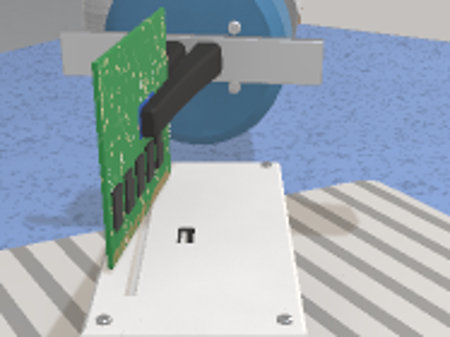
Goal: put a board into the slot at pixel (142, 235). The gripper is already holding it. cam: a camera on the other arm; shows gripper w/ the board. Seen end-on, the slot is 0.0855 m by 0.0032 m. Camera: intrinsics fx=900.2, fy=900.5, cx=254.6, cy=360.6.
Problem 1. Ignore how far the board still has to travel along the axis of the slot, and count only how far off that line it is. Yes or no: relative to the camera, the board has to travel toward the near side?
Yes

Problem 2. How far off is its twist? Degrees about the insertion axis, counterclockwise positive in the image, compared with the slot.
-8

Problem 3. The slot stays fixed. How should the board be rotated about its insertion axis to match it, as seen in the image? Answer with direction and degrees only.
counterclockwise 8 degrees

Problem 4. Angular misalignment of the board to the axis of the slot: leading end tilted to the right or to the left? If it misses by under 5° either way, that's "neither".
neither

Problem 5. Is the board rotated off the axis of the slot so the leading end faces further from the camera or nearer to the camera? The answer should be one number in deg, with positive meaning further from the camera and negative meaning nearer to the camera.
0

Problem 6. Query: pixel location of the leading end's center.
[143, 215]

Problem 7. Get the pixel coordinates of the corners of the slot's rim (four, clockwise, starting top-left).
[147, 189], [156, 189], [135, 295], [124, 295]

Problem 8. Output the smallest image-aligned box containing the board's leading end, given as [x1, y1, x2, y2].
[109, 175, 169, 266]

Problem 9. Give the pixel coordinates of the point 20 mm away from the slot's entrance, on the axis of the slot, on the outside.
[138, 174]

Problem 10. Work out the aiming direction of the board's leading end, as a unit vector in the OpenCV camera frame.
[-0.01, 0.86, 0.51]

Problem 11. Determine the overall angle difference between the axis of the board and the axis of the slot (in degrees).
0
